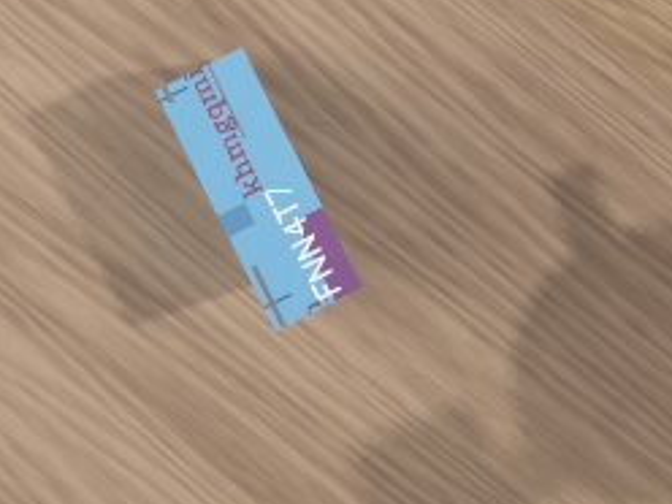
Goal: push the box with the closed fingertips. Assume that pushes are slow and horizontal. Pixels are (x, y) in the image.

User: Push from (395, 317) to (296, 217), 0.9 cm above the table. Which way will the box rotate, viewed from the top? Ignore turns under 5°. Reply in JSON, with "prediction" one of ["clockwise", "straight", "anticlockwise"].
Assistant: {"prediction": "straight"}
